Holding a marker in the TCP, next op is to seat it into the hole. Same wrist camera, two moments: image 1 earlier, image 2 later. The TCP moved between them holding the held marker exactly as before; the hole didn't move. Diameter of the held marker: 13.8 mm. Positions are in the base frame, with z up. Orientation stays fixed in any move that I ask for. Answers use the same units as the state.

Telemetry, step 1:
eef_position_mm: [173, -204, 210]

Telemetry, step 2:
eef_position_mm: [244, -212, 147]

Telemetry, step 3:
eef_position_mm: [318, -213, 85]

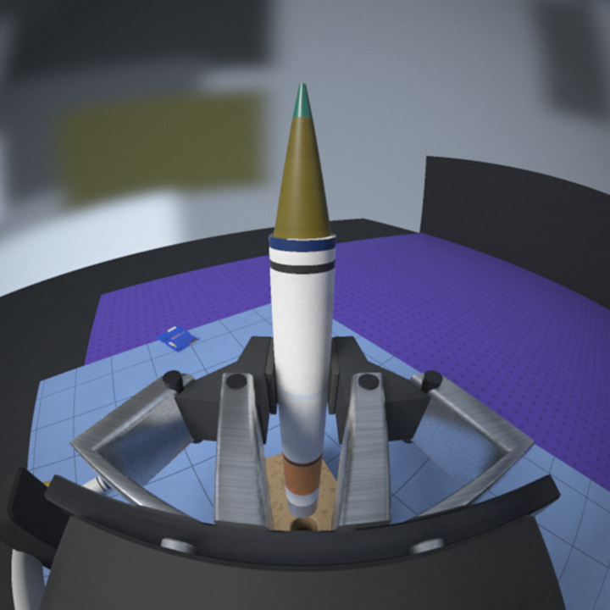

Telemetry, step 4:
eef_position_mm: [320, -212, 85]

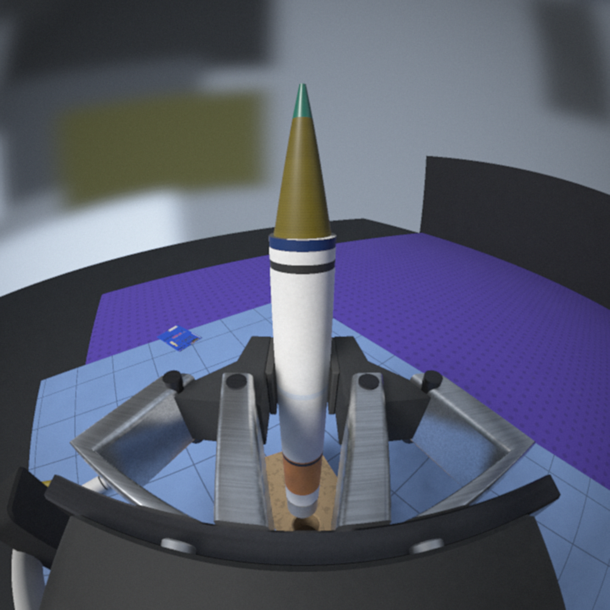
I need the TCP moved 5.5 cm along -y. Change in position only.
[0, -55, 0]
